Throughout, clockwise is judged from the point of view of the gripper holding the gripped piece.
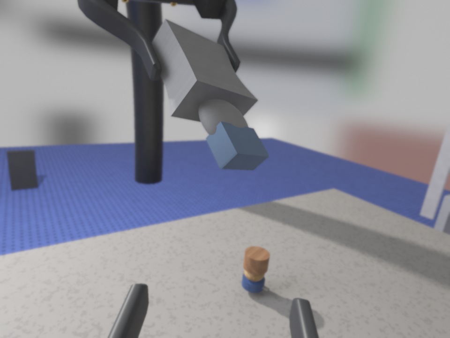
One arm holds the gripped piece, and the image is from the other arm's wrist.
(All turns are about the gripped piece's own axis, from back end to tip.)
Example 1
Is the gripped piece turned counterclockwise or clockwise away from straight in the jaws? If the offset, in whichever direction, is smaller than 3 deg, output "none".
counterclockwise

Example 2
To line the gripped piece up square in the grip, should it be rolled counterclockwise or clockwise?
clockwise
